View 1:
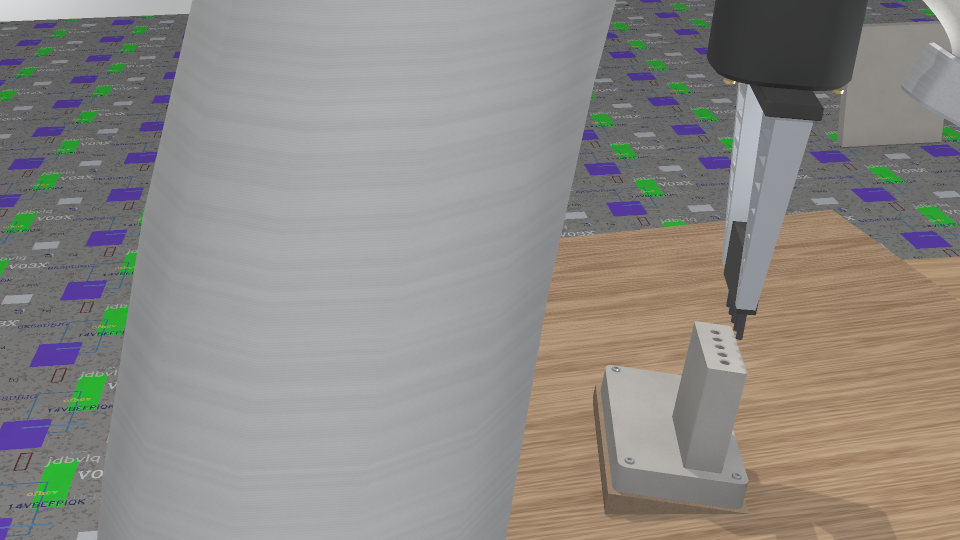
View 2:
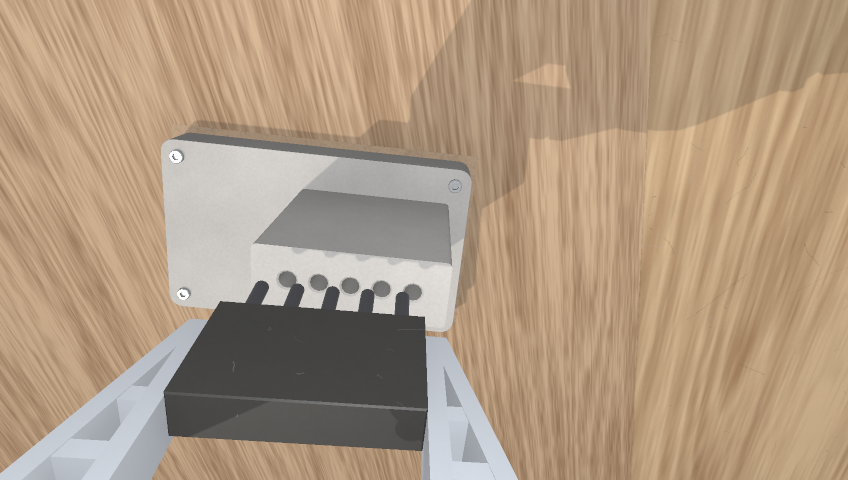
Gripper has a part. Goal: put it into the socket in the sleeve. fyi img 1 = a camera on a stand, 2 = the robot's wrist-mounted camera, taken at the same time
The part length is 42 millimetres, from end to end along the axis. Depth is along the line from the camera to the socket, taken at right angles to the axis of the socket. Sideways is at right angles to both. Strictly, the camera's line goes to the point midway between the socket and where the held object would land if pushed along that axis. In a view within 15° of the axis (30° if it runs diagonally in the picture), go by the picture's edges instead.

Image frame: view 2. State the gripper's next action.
Tilt the part's rear end 4° left and 3° closer to the camera, pivoting on its leading end. Move the part 3.4 mm right and 3.4 mm farther from the camera. Then slide it straight in.
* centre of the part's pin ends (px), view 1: [734, 321]
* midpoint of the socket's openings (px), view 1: [719, 346]
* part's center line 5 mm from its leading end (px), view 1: [735, 312]
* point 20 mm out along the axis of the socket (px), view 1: [729, 307]
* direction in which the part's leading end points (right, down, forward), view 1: [-0.08, 0.90, 0.43]
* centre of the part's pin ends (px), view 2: [332, 292]
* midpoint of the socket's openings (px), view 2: [350, 286]
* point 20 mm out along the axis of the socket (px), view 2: [336, 325]
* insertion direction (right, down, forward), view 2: [0.02, -0.34, 0.94]
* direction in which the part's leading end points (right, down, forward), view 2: [-0.03, -0.41, 0.91]
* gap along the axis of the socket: 12.4 mm
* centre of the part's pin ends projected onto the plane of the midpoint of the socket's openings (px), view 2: [341, 270]
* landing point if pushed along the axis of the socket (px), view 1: [728, 345]
